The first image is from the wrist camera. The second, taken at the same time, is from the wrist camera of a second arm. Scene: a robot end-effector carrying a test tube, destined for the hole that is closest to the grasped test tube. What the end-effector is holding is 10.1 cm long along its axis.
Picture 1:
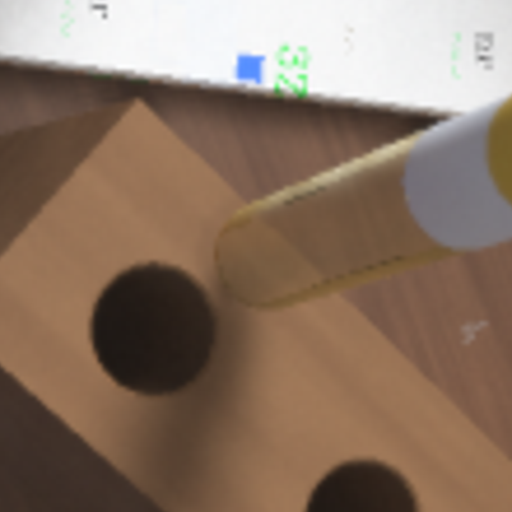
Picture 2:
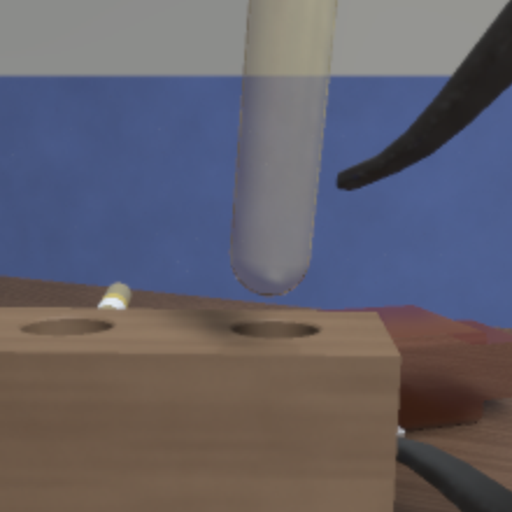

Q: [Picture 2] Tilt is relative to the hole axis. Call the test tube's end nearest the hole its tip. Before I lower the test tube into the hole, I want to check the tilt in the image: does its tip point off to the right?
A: No
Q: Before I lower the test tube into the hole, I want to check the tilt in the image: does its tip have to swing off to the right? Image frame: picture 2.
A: Yes
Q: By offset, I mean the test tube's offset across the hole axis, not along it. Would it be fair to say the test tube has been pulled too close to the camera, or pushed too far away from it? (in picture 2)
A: pulled
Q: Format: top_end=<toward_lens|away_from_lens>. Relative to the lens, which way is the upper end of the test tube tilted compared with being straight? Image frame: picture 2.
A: top_end=toward_lens
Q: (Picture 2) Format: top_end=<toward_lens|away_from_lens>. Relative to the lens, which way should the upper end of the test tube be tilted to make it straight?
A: top_end=away_from_lens
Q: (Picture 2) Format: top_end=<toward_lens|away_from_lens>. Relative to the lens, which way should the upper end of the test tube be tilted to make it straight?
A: top_end=away_from_lens
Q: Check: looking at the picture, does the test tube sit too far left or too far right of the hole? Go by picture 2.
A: Too far left
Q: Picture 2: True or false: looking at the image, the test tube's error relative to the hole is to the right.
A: False
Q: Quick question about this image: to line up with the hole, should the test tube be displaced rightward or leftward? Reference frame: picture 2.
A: It should be displaced rightward.
